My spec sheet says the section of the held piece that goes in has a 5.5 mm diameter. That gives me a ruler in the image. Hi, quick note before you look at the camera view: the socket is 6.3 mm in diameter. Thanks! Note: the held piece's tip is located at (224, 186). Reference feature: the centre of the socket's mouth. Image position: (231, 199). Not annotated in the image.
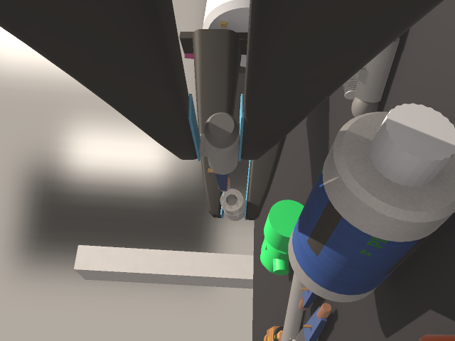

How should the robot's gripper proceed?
Tilt the held piece's rear end 4° left and 5° away from the camera, pivoting on its tip. Move the held piece 1.2 mm right and 0.6 mm away from the camera. Then guide it straight in.

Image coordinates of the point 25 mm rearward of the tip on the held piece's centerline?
(223, 172)

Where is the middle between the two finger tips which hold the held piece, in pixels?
(219, 151)

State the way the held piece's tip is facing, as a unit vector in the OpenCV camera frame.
[0.00, 0.27, 0.96]

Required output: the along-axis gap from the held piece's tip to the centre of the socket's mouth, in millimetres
26.7

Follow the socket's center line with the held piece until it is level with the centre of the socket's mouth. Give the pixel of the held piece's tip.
(230, 201)
